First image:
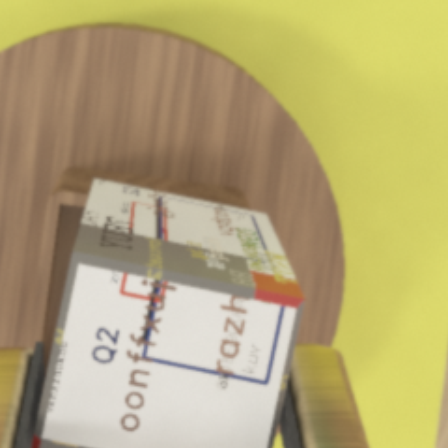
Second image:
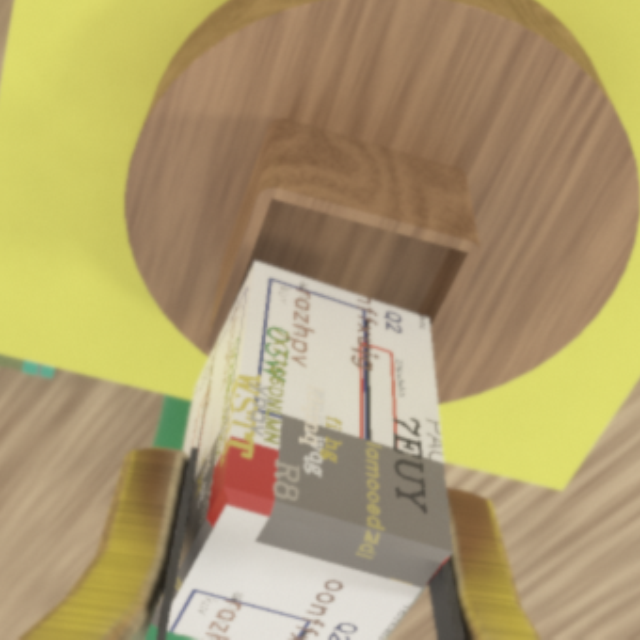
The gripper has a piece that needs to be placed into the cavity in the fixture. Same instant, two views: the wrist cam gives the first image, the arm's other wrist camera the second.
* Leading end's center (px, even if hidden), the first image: [162, 280]
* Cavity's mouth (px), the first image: [140, 309]
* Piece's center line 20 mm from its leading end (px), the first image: [163, 332]
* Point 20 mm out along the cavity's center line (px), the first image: [138, 363]
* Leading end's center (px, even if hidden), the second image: [309, 348]
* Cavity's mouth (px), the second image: [338, 300]
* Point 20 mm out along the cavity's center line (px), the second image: [337, 407]
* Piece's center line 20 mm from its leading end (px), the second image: [302, 463]
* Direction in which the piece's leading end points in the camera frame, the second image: [0.03, -0.49, 0.87]
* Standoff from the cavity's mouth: 4.5 mm
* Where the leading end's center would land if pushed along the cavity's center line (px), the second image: [310, 327]
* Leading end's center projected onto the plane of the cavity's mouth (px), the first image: [162, 270]
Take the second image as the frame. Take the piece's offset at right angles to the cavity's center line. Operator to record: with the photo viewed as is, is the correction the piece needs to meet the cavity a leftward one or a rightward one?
Rightward
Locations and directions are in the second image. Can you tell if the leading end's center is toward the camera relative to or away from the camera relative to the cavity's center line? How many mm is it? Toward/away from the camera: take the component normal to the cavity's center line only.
Away, 5.4 mm
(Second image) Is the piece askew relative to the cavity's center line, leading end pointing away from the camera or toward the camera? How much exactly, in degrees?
0.0°
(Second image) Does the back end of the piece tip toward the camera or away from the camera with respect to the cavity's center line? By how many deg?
0.0°
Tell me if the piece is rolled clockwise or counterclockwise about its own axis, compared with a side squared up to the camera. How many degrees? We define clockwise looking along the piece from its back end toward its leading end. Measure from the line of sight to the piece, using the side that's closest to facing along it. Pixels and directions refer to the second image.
Clockwise, 19.4°
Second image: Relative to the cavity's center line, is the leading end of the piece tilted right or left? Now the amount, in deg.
0.0°
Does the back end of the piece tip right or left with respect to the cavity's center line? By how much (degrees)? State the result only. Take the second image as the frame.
0.0°
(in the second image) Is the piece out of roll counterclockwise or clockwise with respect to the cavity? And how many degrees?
Clockwise, 4.4°
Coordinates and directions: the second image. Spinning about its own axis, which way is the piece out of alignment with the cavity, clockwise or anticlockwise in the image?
It's out clockwise.
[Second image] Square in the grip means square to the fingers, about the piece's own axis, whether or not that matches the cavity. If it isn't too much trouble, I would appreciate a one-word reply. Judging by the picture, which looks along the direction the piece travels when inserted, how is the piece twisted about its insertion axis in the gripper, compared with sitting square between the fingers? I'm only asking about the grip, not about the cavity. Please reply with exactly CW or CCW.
CW
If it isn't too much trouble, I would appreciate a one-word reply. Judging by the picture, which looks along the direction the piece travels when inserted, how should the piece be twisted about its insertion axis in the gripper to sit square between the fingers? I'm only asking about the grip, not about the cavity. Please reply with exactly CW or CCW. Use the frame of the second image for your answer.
CCW
